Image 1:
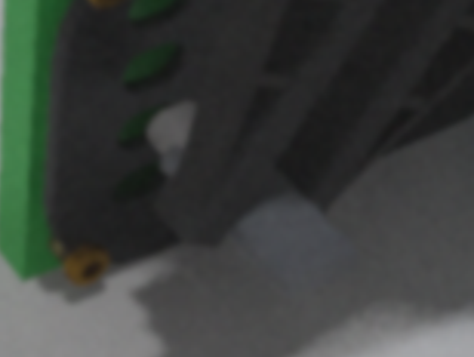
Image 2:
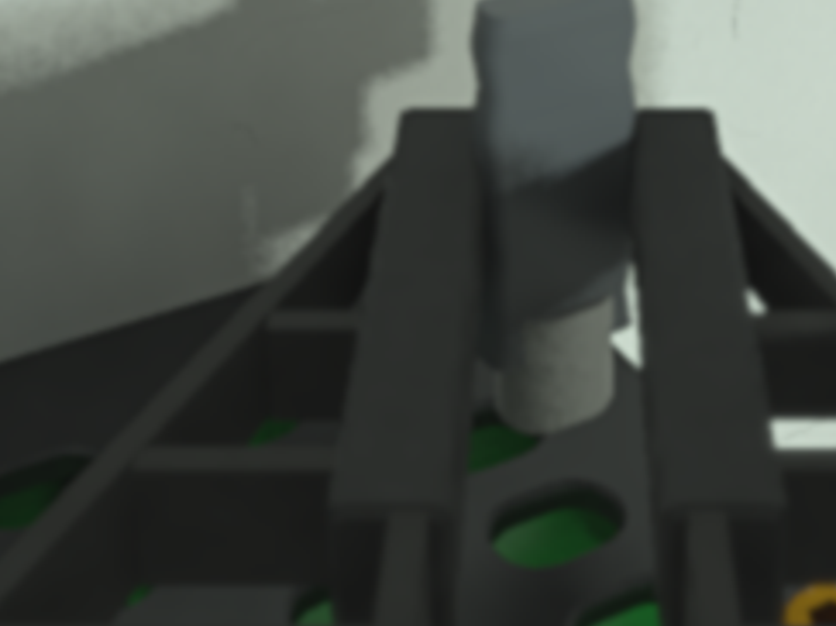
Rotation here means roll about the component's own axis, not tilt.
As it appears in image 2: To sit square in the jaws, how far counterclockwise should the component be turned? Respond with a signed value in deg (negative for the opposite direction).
-30.9

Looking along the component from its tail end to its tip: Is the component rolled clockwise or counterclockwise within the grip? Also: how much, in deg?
Counterclockwise, 30.9 degrees
